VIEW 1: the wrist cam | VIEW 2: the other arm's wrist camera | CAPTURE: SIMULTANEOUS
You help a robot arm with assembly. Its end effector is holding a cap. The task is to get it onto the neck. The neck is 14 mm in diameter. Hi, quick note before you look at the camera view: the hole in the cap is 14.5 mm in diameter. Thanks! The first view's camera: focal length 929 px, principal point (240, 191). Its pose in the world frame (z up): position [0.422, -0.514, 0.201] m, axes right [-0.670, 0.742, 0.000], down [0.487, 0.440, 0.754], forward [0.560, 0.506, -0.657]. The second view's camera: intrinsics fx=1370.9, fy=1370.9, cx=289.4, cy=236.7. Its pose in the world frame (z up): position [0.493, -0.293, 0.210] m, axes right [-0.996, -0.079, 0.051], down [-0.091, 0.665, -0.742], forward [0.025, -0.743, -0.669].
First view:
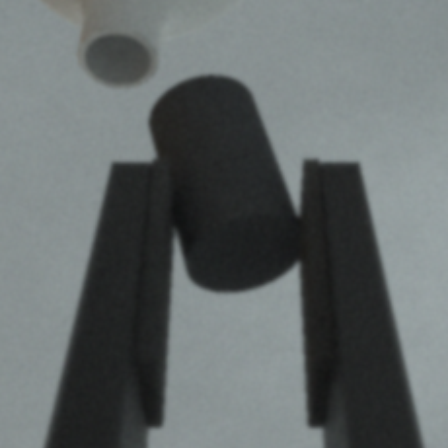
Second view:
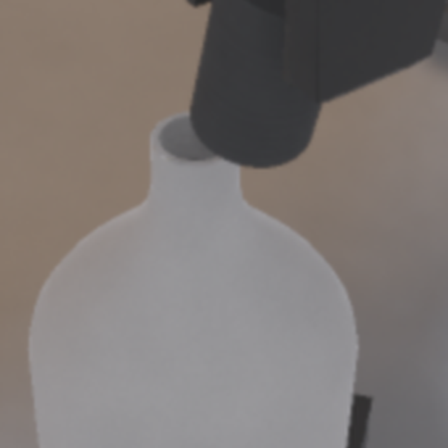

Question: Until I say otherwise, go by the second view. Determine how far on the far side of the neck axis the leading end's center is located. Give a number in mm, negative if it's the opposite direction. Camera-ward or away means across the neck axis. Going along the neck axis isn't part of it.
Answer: -12.2
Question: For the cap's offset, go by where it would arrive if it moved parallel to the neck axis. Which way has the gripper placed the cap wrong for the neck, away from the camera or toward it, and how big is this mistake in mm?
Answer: Toward the camera, 12.2 mm.
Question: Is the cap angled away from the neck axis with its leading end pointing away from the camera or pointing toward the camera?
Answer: away
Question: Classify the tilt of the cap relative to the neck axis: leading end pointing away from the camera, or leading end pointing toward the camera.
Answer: away
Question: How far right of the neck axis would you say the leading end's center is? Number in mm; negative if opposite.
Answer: 8.2
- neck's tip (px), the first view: (118, 60)
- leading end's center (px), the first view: (202, 115)
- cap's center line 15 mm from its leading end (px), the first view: (223, 182)
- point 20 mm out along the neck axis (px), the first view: (107, 144)
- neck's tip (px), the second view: (195, 137)
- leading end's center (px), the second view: (251, 120)
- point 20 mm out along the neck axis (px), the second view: (196, 28)
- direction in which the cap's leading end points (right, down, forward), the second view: [-0.19, 0.58, 0.79]
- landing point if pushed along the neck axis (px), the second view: (248, 189)
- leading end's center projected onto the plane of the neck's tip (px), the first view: (204, 62)
